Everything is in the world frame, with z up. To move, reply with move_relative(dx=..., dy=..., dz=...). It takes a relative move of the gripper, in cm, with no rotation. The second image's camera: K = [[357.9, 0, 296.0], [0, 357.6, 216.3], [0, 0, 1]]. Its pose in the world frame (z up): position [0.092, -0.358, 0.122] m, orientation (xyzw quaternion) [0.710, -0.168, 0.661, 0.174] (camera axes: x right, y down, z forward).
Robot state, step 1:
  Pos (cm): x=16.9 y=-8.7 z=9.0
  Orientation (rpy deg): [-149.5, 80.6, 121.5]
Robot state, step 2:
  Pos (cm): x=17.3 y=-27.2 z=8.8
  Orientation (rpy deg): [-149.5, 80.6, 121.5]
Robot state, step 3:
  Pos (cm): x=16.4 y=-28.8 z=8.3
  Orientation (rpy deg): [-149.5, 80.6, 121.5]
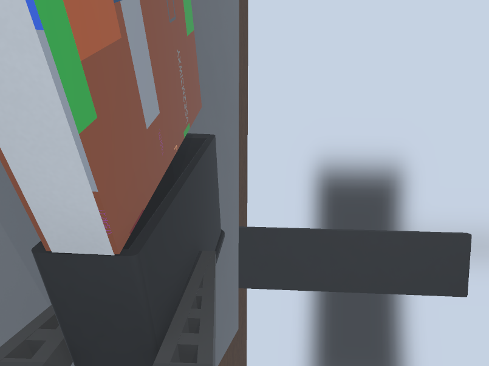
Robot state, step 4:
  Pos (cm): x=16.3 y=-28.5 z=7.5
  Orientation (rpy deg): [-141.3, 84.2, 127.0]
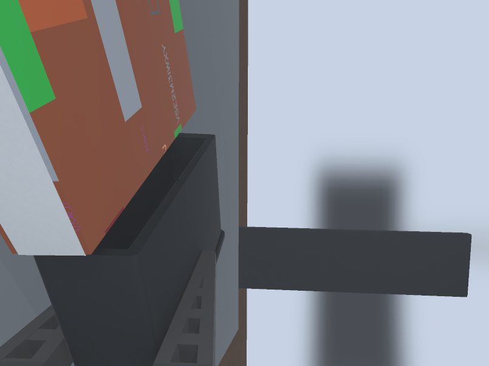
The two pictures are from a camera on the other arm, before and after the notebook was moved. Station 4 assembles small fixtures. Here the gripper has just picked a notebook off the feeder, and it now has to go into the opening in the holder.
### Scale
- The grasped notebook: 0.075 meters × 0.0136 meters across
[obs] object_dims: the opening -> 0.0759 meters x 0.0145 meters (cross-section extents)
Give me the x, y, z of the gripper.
x=16.3 y=-28.5 z=7.5
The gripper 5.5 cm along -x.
move_relative(dx=-5.5, dy=0.0, dz=0.0)
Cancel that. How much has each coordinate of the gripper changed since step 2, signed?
x=-1.0 y=-1.3 z=-1.3
